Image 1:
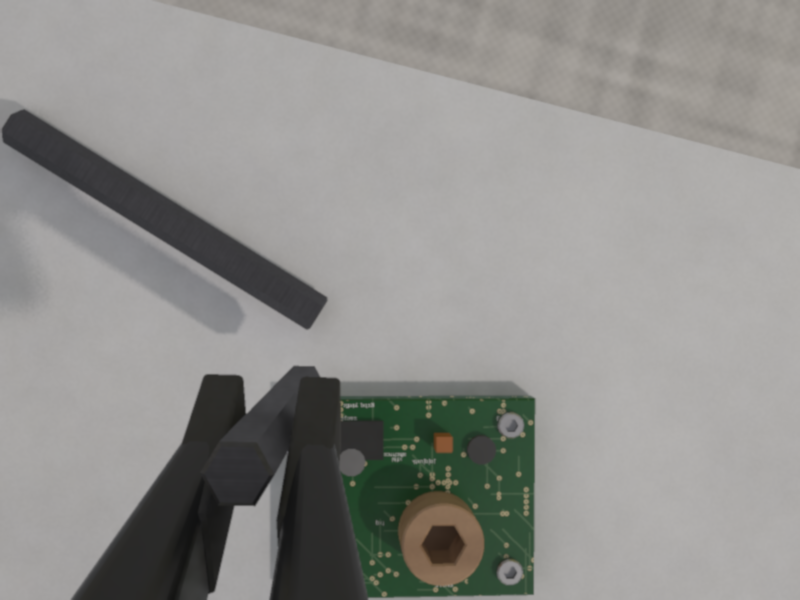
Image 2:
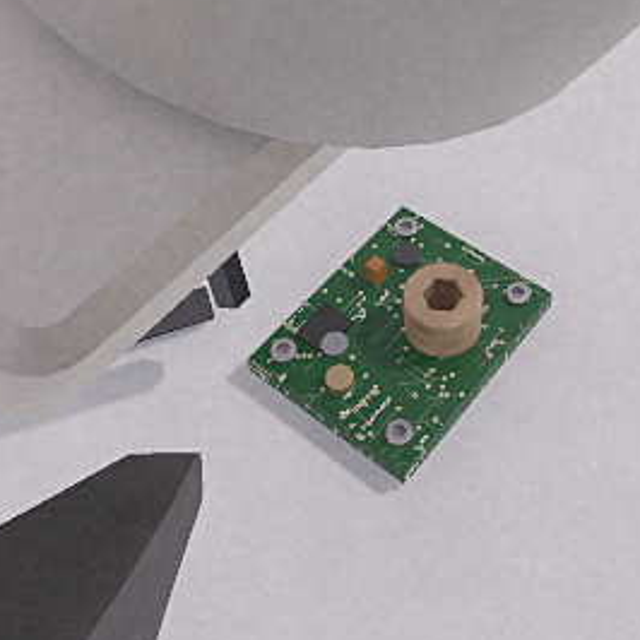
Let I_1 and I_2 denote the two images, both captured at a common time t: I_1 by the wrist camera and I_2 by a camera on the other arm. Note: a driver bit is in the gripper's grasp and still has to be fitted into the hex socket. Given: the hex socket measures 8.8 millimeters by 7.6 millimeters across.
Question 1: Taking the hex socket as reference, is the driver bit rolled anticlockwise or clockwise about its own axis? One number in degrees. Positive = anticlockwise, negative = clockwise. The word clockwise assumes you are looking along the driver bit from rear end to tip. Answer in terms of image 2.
-1
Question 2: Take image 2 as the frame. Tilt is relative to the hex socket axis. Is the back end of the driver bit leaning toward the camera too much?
Yes
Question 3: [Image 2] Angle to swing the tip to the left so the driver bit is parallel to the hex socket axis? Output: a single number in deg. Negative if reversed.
+2
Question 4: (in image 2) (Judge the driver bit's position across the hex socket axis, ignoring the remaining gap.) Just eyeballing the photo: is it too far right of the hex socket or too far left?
It's too far left.
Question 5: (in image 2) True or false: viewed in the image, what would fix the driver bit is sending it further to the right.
True
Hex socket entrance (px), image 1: (443, 545)
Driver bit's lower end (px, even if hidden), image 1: (303, 383)
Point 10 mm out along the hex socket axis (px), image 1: (449, 560)
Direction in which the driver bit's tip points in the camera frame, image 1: [-0.01, -0.04, 1.00]
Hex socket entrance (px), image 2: (442, 293)
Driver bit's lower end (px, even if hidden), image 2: (232, 294)
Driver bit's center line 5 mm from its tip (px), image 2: (227, 280)
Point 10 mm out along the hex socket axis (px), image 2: (441, 264)
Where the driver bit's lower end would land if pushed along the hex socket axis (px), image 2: (234, 304)
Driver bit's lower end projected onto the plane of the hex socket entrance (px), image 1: (304, 382)
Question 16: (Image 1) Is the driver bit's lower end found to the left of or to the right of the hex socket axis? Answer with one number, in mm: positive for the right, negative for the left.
-27.2
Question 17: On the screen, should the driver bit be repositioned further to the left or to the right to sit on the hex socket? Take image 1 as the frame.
It should be repositioned further to the right.
